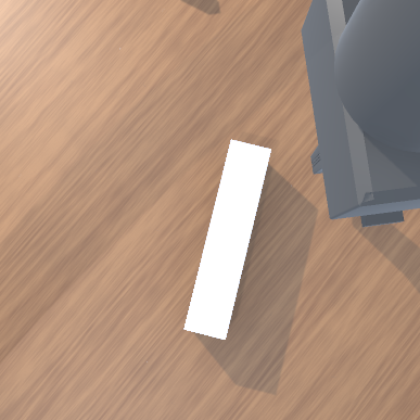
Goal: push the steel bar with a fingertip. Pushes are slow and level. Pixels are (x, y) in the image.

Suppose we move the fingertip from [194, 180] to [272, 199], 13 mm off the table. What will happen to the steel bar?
It slides, and turns clockwise by about 35° (seen from above).
